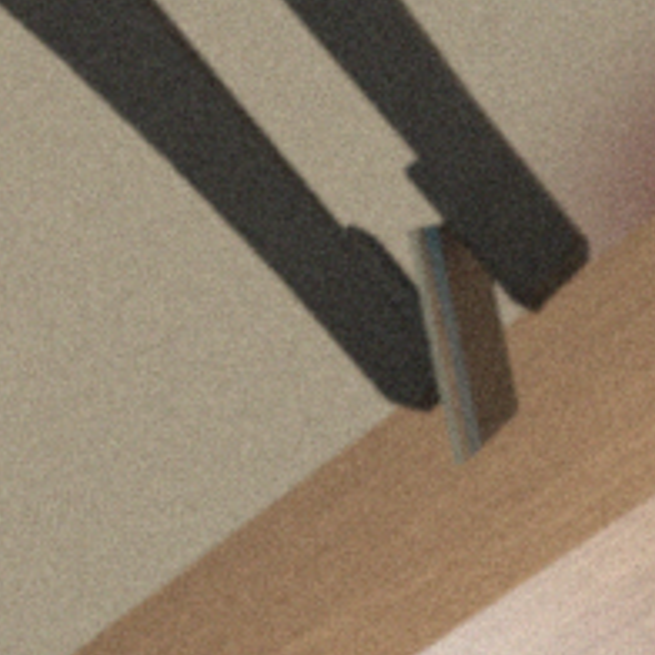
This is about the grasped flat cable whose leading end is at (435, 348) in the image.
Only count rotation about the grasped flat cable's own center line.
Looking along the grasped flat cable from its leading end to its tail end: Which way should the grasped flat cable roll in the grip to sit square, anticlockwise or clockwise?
anticlockwise
